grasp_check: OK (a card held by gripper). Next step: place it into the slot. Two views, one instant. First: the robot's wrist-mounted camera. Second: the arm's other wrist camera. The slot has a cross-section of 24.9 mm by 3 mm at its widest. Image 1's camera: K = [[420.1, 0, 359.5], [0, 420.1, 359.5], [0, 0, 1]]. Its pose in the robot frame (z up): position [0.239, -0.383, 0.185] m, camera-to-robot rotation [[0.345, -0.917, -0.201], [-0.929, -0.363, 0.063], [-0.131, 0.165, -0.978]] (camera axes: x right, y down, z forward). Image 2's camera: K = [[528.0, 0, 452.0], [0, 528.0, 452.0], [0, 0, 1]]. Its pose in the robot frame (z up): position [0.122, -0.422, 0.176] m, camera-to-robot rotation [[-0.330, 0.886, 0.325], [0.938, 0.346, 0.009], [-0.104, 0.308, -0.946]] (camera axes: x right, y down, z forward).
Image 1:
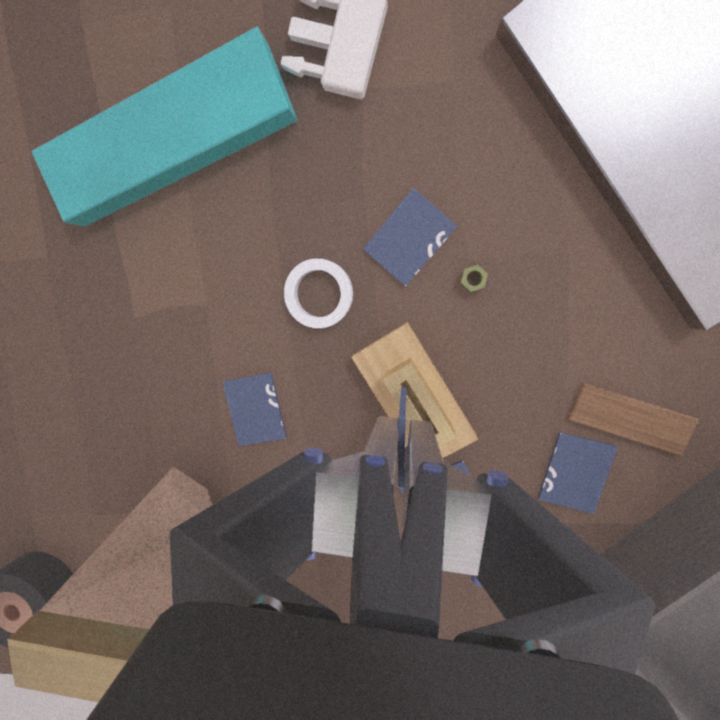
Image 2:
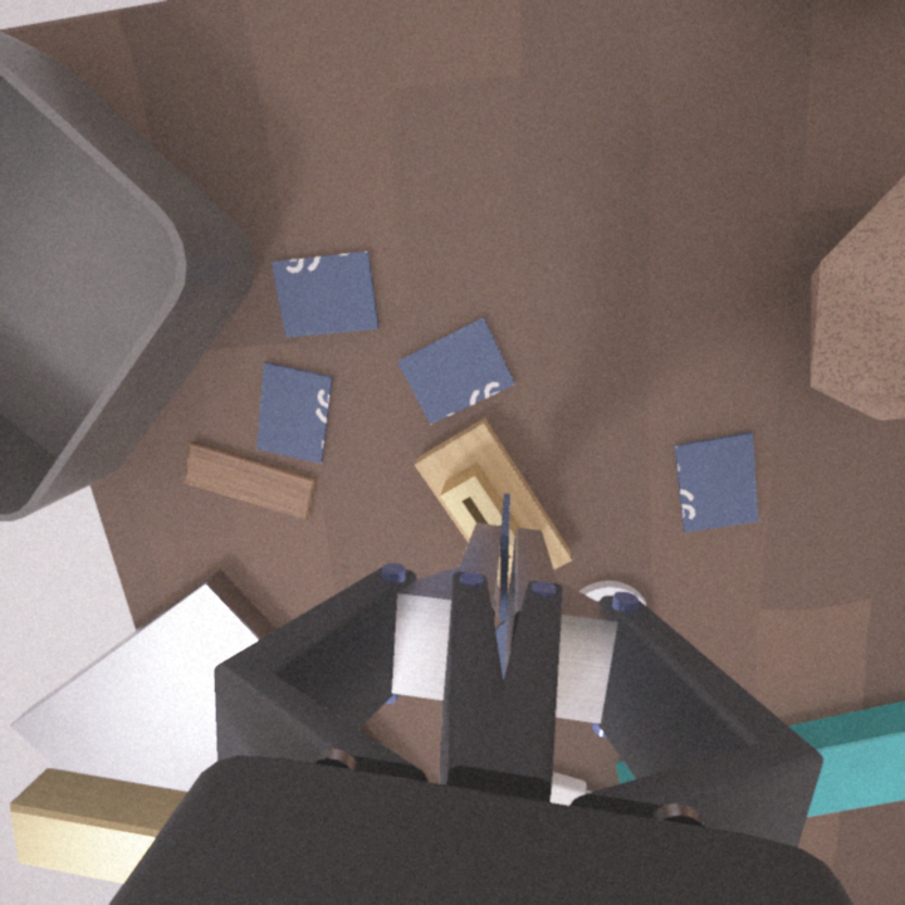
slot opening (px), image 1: (419, 408)
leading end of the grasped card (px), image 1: (403, 416)
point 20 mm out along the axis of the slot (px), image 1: (419, 424)
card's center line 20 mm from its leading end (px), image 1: (402, 437)
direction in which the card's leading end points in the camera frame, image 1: [0.12, -0.24, 0.96]
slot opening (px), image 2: (486, 529)
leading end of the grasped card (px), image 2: (506, 530)
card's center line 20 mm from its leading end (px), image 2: (504, 557)
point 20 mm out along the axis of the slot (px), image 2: (483, 561)
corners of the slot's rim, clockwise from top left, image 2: (461, 501), (469, 496), (511, 557), (503, 561)
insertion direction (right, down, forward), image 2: [0.10, -0.31, 0.95]
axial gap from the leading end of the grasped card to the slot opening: 4.3 mm
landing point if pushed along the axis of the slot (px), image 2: (506, 524)
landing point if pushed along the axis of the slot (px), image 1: (403, 413)
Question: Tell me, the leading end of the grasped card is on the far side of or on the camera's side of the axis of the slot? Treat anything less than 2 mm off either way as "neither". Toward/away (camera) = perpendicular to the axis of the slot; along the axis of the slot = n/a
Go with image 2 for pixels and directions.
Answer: camera's side
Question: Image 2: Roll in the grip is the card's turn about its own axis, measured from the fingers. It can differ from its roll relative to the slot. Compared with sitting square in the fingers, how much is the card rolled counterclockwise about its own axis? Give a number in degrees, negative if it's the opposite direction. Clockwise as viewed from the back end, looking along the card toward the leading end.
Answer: 5
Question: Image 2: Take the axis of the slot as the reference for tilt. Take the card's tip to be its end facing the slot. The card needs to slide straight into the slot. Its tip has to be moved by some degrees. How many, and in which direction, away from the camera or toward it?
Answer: 4 degrees, toward the camera.
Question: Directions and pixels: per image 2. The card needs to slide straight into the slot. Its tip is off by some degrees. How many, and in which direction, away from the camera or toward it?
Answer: 4 degrees, away from the camera.
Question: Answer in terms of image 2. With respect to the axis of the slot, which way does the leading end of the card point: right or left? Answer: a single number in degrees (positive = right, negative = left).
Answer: 1
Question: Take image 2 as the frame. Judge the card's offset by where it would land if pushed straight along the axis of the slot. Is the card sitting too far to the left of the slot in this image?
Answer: No
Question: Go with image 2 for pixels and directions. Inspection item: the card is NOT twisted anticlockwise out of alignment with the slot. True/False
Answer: True
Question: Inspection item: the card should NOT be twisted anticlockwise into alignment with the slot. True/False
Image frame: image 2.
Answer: False
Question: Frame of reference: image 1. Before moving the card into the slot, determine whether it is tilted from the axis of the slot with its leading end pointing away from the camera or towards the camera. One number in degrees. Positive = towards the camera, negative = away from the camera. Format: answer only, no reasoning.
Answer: 4
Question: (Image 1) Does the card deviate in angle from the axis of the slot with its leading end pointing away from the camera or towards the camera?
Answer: towards
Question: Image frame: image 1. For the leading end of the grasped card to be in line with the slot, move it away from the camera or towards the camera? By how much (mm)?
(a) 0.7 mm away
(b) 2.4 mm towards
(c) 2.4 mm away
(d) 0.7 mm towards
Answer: b
